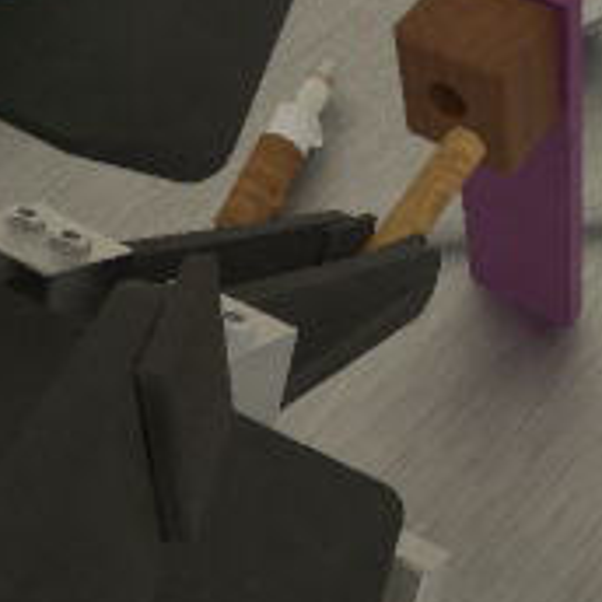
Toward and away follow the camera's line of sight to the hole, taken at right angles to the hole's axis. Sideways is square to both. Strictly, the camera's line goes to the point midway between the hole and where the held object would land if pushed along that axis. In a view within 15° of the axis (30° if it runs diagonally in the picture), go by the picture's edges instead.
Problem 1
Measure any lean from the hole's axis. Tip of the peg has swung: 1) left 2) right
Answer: 1

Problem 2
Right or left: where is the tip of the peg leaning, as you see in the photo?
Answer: left

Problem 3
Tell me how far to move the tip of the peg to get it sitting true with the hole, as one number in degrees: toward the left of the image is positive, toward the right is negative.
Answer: -3°

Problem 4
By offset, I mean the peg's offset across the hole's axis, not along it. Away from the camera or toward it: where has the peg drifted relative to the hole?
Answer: Toward it

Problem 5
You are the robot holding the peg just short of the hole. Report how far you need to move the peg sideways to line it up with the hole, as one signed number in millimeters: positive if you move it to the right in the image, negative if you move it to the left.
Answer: -8 mm

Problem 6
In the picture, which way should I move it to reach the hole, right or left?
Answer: left
